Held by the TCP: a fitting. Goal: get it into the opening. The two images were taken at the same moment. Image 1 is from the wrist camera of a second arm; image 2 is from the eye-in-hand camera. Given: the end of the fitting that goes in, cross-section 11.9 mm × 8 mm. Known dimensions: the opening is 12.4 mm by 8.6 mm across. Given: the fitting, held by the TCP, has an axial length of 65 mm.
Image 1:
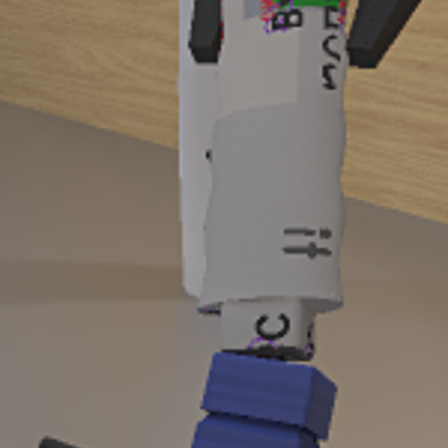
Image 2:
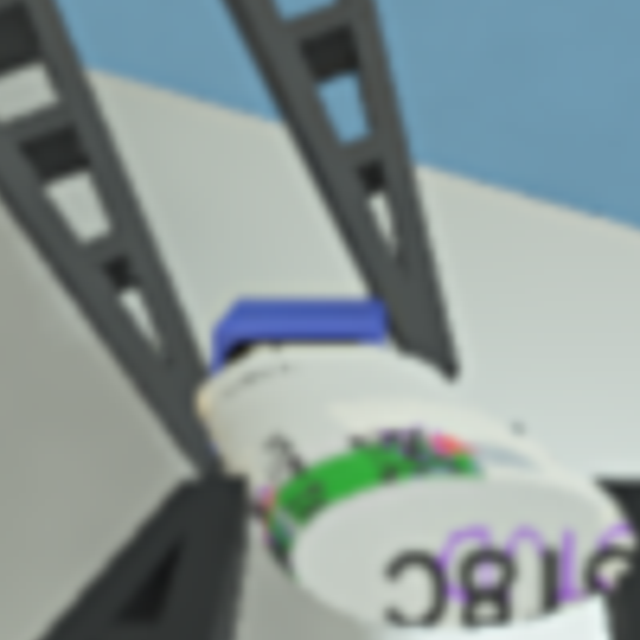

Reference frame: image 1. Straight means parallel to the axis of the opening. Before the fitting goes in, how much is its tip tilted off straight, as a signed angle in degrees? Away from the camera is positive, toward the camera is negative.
-3.7°

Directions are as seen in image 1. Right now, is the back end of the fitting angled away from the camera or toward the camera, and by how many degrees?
Away from the camera, 3.7 degrees

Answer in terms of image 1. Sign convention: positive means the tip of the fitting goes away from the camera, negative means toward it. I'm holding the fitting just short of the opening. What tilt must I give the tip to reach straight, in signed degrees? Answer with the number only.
3.7

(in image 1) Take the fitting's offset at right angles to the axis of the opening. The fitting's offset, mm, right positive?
-1.7 mm

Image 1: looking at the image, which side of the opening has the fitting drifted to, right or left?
left

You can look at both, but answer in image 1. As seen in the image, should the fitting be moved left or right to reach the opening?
Right

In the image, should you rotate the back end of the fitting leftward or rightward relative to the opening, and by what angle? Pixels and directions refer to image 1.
Rightward, 9.4°

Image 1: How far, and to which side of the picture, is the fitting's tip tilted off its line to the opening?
9.4° to the right

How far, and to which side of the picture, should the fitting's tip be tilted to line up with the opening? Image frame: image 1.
9.4° to the left
